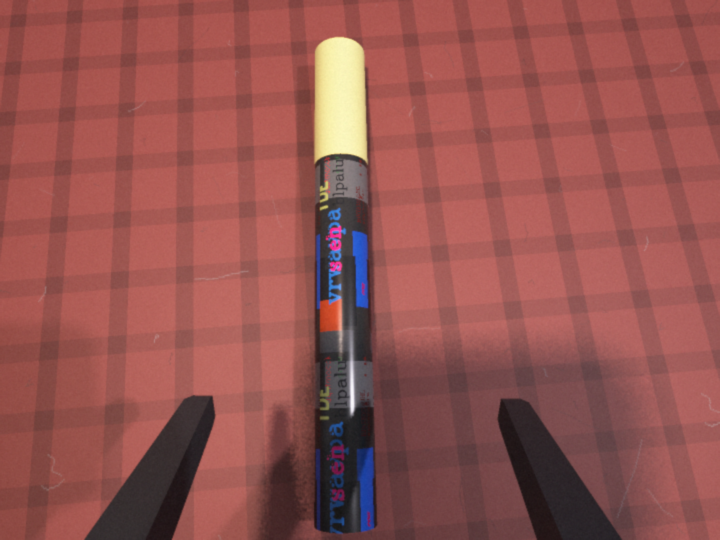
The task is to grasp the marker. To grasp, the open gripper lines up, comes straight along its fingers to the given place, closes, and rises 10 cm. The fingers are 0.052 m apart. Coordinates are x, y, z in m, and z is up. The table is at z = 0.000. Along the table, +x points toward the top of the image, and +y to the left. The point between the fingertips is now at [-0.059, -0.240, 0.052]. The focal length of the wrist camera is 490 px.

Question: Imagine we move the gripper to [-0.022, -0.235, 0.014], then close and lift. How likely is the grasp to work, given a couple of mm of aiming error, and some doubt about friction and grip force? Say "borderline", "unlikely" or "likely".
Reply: borderline
